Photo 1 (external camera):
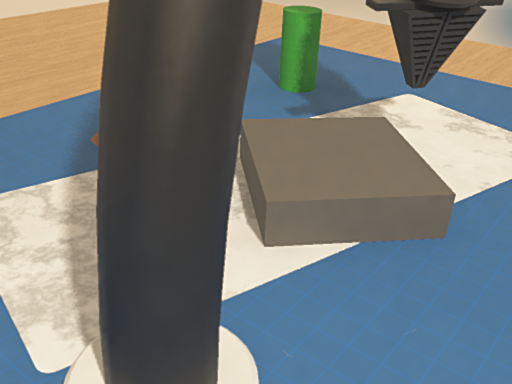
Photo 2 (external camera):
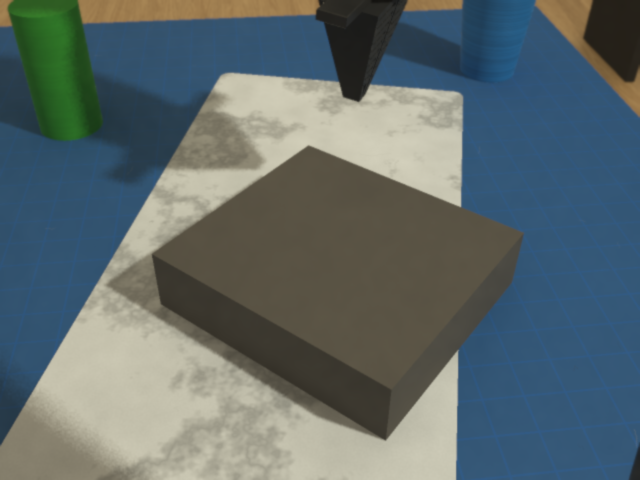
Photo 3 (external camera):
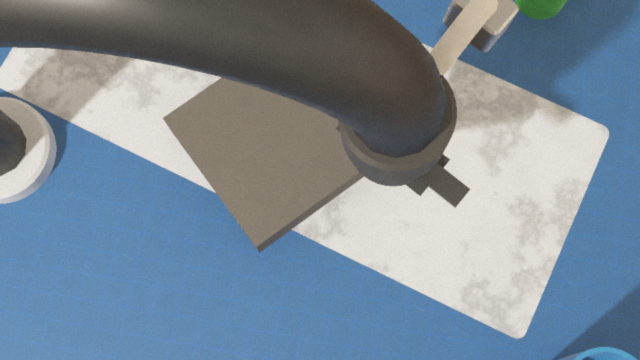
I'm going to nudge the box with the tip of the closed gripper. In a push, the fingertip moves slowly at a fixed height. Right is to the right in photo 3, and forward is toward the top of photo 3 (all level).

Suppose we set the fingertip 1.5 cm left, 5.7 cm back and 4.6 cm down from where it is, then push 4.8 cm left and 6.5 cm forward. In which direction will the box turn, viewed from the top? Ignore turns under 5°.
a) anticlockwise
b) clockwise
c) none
c
